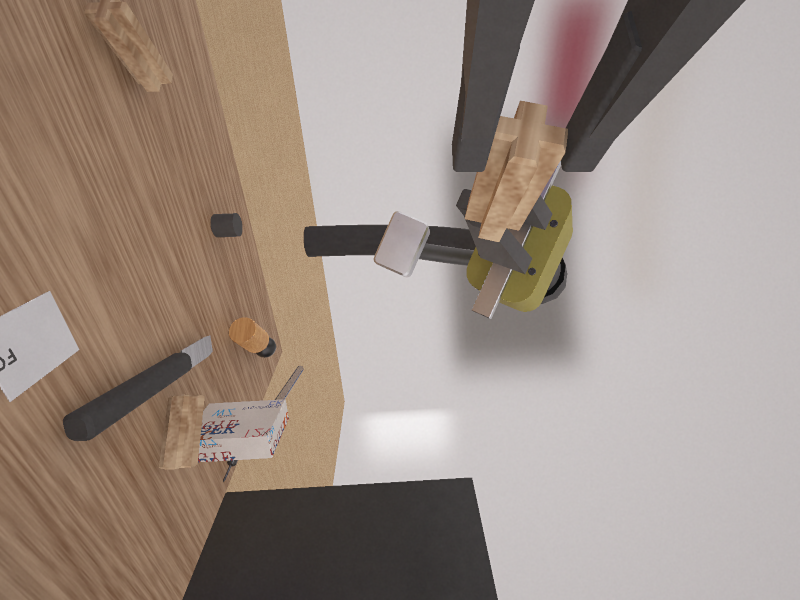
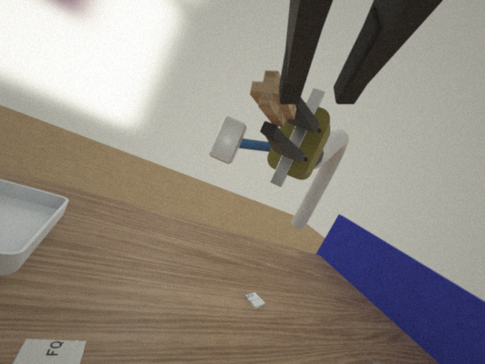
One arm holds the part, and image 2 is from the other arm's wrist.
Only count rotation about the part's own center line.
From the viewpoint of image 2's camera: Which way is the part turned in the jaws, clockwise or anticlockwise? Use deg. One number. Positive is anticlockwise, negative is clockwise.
13.6
